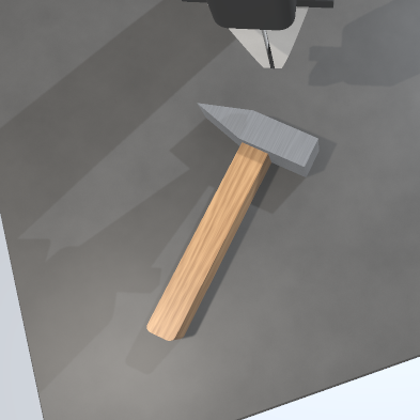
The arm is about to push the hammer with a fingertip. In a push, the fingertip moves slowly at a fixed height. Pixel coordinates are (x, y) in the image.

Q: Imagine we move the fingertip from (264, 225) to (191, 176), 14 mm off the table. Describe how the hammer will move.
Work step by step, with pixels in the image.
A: In the image, it goes mostly left.
The center of mass is at (262, 148).
The push's line passes below the center of mass.
Pushing left, below the center of mass, turns it clockwise.
Answer: It slides, and turns clockwise by about 45° (seen from above).
